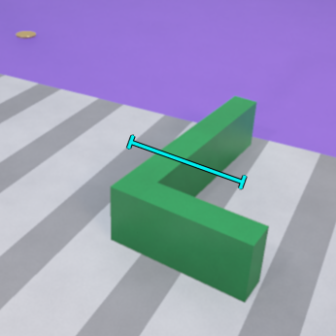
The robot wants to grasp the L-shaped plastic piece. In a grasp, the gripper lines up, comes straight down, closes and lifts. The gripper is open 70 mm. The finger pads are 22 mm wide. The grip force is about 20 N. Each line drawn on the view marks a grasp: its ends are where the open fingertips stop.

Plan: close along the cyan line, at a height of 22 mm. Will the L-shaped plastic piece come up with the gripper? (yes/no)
yes
